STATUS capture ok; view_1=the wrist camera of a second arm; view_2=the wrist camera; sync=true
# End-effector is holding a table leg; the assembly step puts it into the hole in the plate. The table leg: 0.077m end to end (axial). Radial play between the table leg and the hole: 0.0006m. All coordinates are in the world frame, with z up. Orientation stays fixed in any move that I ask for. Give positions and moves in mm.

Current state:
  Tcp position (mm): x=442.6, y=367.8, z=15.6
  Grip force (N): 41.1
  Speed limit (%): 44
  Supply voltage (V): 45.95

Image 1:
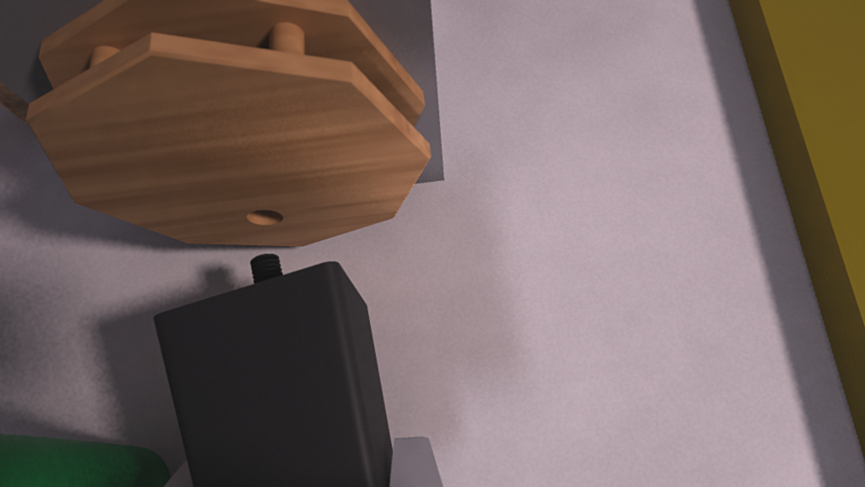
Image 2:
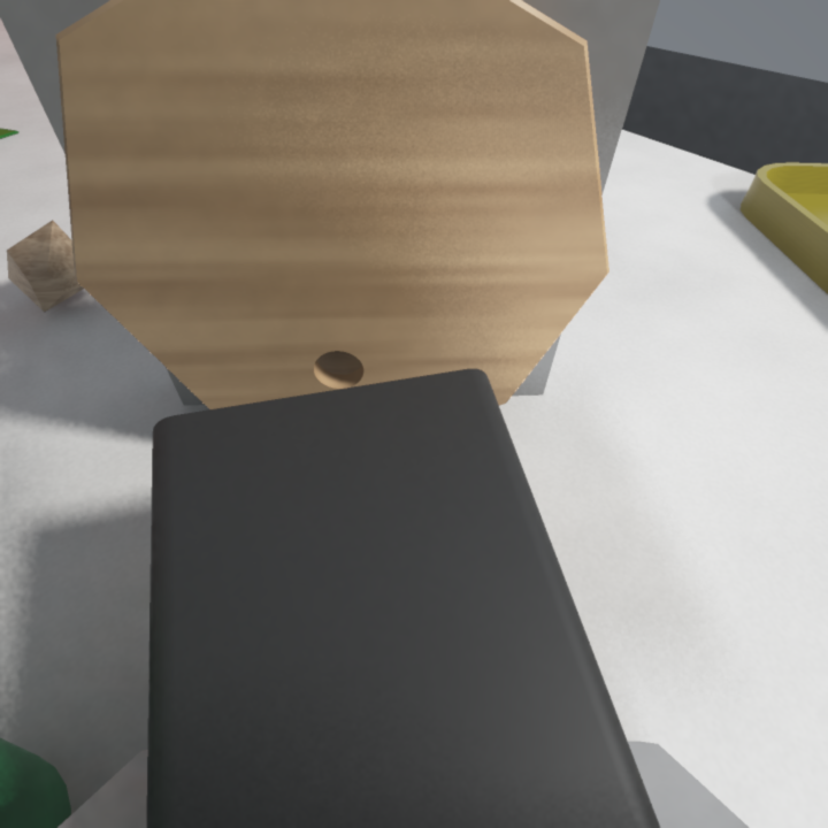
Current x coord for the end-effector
442.6

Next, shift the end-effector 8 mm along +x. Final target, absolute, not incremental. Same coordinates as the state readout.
x=450.6, y=367.8, z=15.6
